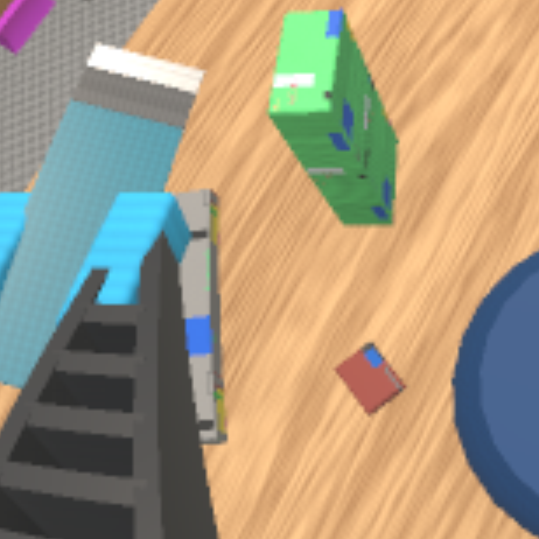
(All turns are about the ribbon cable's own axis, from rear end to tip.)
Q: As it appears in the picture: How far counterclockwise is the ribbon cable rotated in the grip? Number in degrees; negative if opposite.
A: -23.1
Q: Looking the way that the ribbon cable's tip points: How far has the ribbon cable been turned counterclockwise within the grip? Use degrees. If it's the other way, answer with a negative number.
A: -23.1
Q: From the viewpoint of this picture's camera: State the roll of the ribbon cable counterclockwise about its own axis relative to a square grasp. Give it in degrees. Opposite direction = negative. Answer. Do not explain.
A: -23.1
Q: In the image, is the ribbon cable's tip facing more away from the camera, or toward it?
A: away
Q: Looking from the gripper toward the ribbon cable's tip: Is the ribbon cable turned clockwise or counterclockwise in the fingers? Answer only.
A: clockwise
